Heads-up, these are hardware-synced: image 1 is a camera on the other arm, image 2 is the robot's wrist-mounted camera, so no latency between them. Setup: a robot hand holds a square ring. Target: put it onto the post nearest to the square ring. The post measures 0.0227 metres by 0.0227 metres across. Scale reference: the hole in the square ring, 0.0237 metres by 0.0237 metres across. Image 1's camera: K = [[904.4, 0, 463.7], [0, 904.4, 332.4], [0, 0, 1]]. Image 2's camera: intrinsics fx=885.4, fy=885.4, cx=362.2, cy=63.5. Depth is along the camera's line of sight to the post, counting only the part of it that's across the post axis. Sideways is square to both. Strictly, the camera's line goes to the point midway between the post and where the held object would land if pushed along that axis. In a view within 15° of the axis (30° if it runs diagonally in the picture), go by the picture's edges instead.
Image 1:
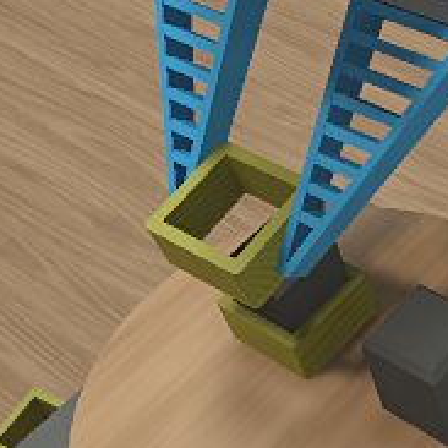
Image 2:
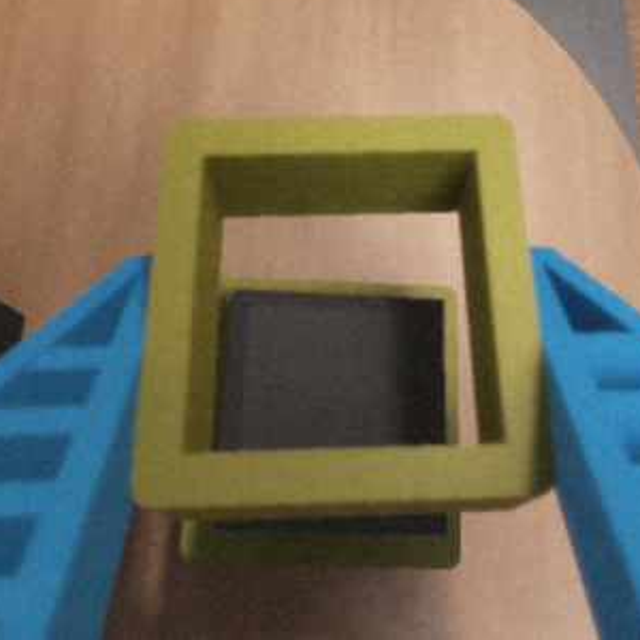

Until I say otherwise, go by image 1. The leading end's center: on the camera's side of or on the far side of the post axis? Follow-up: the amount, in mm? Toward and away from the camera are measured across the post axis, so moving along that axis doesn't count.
2.9 mm to the camera's side

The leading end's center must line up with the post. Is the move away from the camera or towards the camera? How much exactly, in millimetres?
2.9 mm away

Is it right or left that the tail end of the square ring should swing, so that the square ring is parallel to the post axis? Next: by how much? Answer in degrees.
3° right

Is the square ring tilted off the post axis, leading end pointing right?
yes

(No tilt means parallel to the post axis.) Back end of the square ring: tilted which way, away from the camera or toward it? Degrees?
Toward the camera, 7°

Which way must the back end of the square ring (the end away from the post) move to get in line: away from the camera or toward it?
Away from the camera

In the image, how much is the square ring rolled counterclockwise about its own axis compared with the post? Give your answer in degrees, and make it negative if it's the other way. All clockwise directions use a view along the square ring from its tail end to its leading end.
3

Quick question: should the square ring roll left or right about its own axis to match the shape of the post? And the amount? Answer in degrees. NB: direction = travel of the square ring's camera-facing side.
3° left

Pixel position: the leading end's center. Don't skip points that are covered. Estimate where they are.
(250, 242)

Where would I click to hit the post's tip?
(275, 248)

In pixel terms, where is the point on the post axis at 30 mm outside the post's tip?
(238, 161)

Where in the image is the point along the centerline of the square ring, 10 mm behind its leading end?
(237, 217)

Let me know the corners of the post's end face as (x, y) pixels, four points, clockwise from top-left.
(225, 258), (274, 214), (324, 239), (275, 285)

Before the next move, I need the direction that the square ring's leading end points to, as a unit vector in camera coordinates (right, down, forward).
[0.12, 0.52, 0.85]

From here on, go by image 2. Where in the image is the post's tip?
(336, 405)

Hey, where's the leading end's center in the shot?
(343, 334)

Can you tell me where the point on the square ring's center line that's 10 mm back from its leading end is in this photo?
(342, 305)

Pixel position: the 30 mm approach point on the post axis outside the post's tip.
(363, 377)

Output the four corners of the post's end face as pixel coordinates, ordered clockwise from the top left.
(250, 305), (429, 313), (429, 513), (233, 507)

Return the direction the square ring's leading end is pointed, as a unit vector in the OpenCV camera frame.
[-0.01, 0.51, 0.86]

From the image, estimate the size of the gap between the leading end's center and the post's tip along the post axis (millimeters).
7.8

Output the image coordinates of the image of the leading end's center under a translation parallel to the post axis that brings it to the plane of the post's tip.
(337, 344)

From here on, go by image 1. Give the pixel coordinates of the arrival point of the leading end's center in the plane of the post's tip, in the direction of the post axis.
(259, 263)
